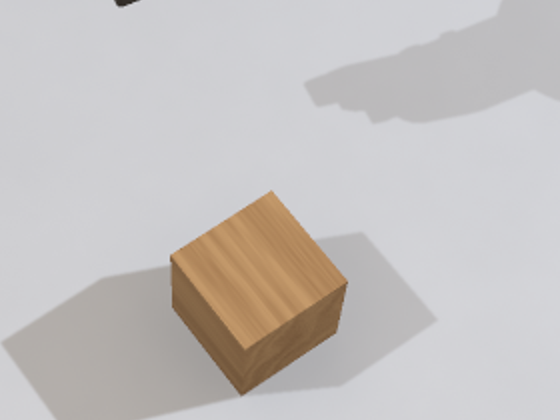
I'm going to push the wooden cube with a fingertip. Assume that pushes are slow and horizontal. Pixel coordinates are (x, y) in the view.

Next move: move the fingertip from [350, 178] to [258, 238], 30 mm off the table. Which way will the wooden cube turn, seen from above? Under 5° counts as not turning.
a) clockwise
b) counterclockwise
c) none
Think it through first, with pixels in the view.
In the view, it goes mostly left.
The center of mass is at [256, 295]. Projected to the push's height, it's at [257, 286].
The push's line passes above the center of mass.
Pushing left, above the center of mass, turns it counterclockwise.
Answer: b
